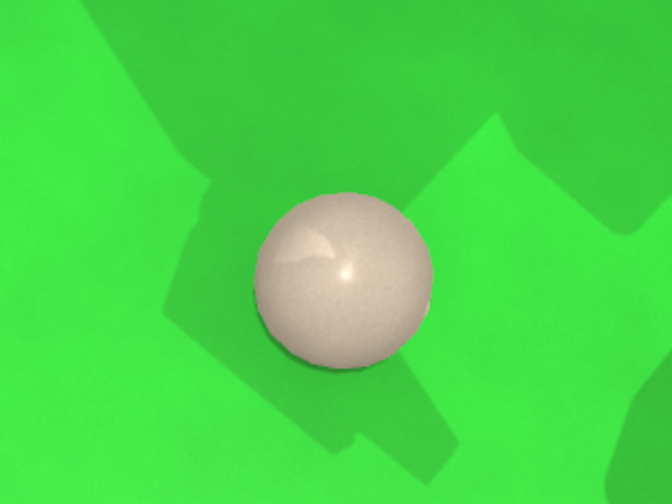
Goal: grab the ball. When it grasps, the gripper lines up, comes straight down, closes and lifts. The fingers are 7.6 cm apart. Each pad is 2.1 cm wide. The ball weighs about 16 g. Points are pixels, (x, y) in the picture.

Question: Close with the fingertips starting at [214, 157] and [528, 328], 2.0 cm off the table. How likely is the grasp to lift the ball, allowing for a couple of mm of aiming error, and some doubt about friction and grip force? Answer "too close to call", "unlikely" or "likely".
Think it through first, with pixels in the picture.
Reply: Way in: clear.
The fingers overlap it by 1.8 cm from their tips.
Width at the pads: 3.6 cm
Once gripped, the pads press on it about 10° from head-on.
Weight: about 16 g
Center of mass: [342, 281], 0.9 cm horizontally from the middle of where it's gripped
The pads can hold that.
Answer: likely
